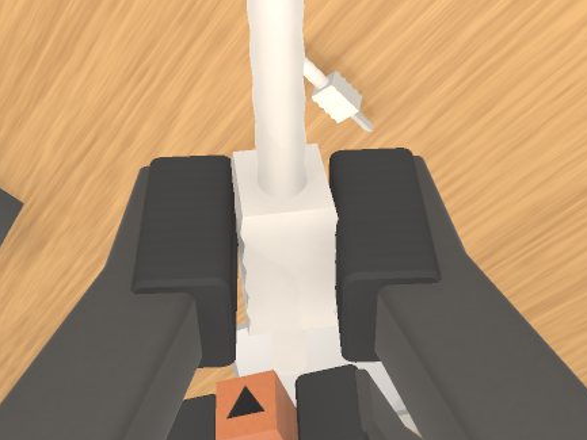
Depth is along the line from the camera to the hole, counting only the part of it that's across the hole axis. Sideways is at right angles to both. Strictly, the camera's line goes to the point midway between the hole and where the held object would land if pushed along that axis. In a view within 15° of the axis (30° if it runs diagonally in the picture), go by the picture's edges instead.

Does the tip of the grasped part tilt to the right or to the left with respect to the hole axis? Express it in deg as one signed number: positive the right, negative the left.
-17
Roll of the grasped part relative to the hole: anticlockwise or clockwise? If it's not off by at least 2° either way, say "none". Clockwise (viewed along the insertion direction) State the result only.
Anticlockwise
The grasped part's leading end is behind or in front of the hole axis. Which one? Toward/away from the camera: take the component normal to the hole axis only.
In front
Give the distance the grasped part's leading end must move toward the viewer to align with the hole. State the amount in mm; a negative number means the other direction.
-5
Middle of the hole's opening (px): (245, 404)
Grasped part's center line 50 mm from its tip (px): (275, 24)
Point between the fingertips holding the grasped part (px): (282, 194)
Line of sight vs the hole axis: 38°
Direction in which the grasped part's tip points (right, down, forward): [0.04, 0.78, 0.63]
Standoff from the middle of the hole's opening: 8 mm
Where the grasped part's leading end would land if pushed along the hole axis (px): (306, 402)
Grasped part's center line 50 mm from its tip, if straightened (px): (126, 73)
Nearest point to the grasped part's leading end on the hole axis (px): (226, 374)
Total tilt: 17°
